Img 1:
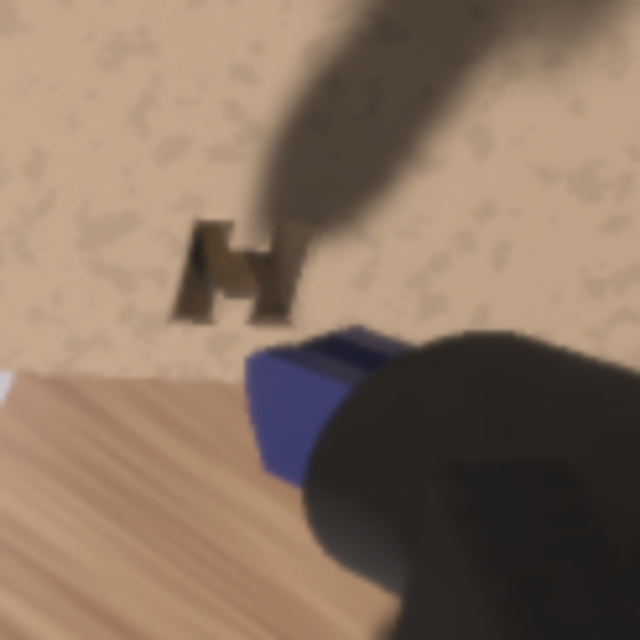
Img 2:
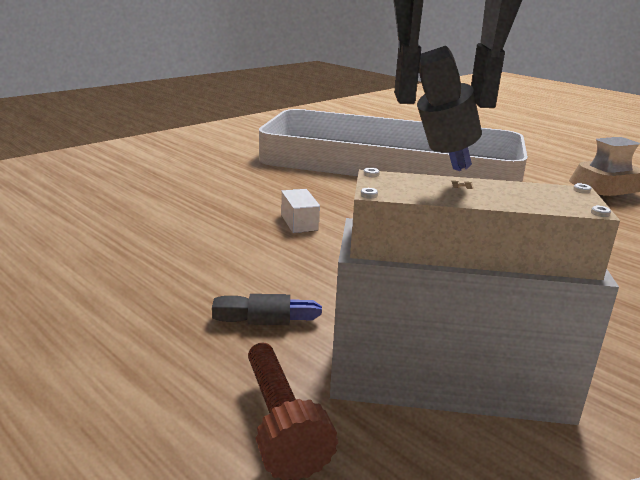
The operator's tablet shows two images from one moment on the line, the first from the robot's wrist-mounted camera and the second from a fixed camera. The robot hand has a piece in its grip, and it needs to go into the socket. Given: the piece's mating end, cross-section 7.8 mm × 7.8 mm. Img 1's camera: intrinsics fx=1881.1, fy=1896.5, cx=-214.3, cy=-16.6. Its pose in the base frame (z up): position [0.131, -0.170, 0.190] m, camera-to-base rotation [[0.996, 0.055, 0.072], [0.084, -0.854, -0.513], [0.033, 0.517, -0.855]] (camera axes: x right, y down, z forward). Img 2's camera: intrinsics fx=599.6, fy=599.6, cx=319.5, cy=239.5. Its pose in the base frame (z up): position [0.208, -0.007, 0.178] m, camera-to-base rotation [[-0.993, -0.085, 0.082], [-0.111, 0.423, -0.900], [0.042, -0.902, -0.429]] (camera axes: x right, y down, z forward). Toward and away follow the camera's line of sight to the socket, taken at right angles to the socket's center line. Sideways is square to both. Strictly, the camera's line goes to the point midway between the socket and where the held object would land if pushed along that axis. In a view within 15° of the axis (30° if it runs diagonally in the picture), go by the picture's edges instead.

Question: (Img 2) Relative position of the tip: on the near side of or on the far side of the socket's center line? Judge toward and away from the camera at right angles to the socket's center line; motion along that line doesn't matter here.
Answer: far side
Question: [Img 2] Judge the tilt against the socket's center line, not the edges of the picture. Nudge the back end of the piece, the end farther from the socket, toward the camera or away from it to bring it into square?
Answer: Away from it
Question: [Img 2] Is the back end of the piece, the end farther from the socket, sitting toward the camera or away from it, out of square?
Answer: Toward the camera
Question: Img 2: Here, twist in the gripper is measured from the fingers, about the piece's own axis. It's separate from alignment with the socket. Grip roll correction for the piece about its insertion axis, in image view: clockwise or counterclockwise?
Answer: clockwise
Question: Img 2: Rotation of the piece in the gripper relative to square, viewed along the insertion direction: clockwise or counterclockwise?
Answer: Counterclockwise
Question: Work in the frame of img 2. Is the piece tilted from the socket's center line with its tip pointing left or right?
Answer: right
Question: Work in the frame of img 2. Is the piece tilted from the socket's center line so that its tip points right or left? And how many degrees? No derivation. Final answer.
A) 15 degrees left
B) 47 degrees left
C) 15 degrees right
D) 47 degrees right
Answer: C
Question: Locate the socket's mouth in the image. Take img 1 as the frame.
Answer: [244, 274]
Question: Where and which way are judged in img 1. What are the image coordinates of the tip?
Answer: [266, 378]
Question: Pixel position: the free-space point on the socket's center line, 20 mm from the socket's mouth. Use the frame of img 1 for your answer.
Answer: [328, 499]
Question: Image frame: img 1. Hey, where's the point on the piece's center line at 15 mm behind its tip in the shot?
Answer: [429, 446]
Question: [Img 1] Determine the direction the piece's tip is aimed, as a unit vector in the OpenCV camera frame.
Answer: [-0.40, -0.07, 0.92]
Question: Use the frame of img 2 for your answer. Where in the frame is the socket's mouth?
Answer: [462, 184]
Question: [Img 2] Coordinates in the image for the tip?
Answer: [462, 167]
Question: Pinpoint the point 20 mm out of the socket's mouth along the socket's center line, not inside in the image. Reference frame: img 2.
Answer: [469, 138]
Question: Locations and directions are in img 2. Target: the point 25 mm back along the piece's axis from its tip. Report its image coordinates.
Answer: [451, 123]
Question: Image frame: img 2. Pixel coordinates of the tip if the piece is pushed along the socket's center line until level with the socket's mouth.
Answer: [460, 182]
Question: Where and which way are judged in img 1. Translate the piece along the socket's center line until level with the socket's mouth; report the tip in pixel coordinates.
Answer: [242, 312]
